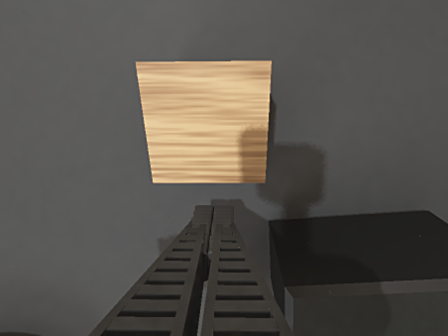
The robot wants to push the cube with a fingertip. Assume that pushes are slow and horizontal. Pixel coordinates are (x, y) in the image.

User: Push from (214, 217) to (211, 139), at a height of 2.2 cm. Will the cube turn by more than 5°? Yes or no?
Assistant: No
